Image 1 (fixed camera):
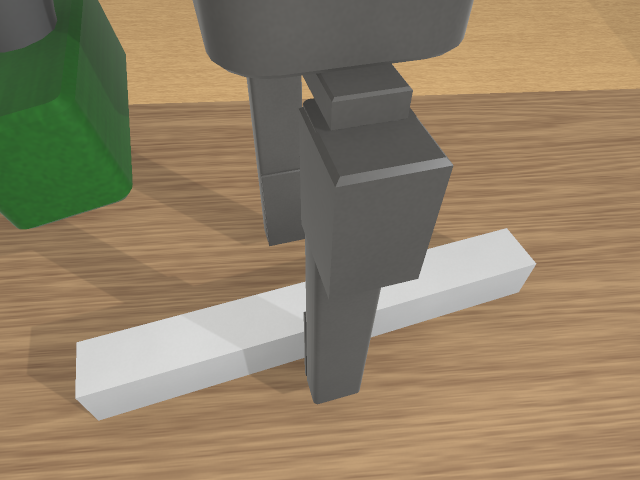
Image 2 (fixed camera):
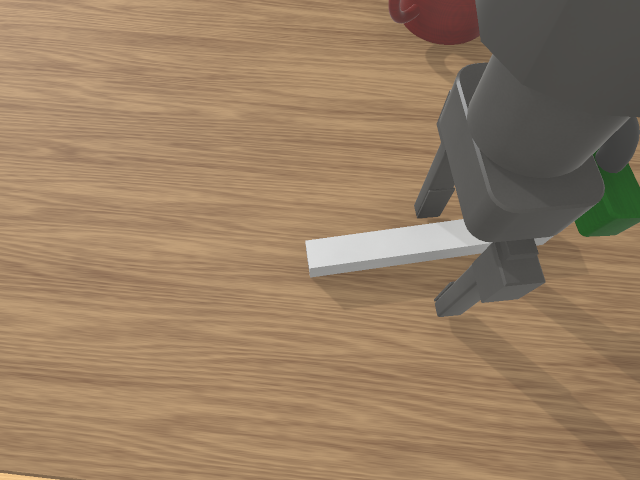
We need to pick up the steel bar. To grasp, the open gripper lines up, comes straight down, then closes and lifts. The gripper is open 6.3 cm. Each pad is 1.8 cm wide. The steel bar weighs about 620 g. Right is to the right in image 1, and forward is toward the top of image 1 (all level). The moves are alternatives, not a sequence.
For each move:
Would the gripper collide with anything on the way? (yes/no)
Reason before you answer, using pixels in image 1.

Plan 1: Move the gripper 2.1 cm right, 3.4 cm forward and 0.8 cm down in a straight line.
Path of the gripper's tip: [305, 298] to [350, 249]
Height above the table: 0.9 cm to 0.0 cm
After 1.6 cm, a finger hits the steel bar at [328, 324].
Answer: yes

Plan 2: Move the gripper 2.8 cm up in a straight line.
Path of the gripper's tip: [305, 298] to [304, 256]
Height above the table: 0.9 cm to 3.6 cm
Nothing is in the way.
Answer: no
